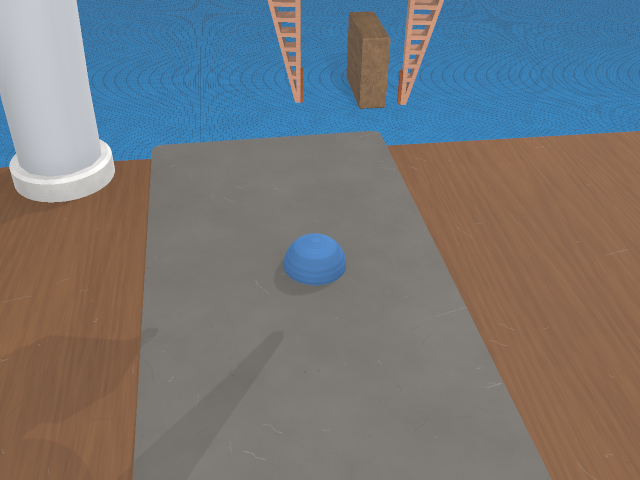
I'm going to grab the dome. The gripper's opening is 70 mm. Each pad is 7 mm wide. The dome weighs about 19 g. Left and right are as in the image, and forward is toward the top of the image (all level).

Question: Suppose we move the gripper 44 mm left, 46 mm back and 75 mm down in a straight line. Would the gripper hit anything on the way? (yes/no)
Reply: no
